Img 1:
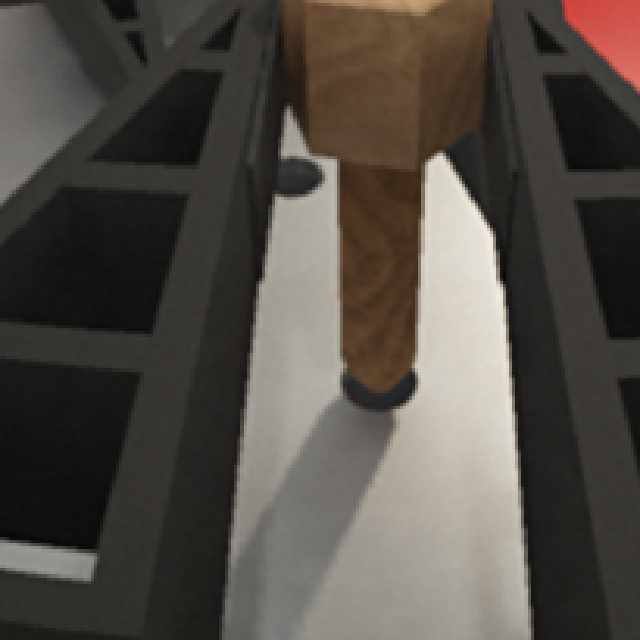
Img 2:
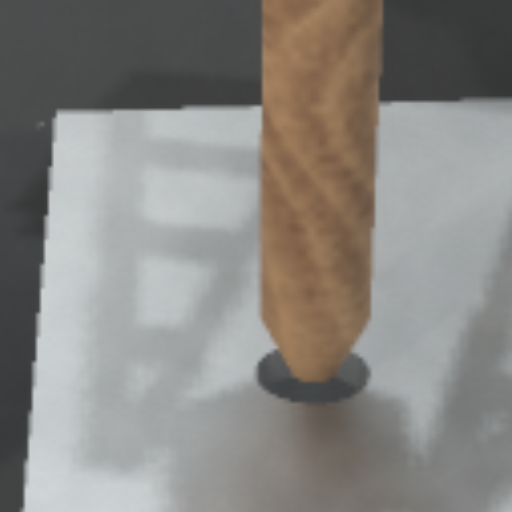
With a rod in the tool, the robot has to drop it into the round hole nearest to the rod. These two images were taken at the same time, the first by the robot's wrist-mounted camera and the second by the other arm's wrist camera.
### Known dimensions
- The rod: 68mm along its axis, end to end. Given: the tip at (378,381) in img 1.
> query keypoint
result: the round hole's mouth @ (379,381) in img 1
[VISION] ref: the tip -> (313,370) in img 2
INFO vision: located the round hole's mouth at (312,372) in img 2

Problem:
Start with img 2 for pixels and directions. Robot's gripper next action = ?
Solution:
It's lined up and straight, so slide it straight in.
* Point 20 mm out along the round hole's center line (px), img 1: (381,284)
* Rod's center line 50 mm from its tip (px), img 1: (382,97)
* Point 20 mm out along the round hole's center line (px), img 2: (316,183)
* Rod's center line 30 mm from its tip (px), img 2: (320,78)
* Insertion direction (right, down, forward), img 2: [0.02, 0.87, 0.50]
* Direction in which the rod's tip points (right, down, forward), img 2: [0.02, 0.87, 0.50]
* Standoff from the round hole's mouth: 0 mm
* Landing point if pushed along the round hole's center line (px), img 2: (313,372)
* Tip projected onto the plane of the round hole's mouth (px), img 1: (378,381)
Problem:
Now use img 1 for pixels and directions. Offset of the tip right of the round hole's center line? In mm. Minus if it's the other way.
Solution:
0
